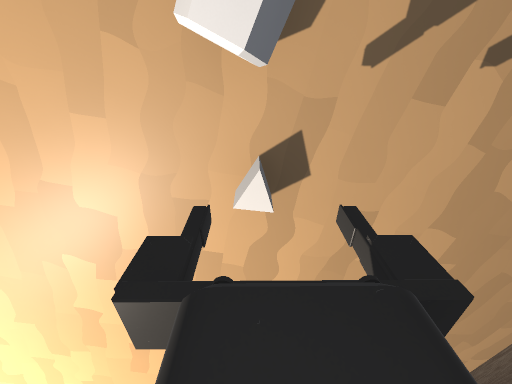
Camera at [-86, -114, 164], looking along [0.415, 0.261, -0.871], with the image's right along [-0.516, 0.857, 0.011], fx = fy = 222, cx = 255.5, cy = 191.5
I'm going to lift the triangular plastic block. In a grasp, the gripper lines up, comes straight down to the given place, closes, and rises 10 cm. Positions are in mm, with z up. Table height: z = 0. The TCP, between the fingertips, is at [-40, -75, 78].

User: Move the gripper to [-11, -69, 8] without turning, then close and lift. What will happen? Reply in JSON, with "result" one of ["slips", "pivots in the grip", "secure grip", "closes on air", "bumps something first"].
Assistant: {"result": "secure grip"}

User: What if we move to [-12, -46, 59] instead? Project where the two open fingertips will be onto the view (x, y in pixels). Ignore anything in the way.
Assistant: [238, 246] and [332, 246]

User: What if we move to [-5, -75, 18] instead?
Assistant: [204, 200] and [282, 200]

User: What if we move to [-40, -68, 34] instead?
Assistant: [231, 179] and [323, 179]

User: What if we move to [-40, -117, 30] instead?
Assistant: [160, 139] and [259, 139]
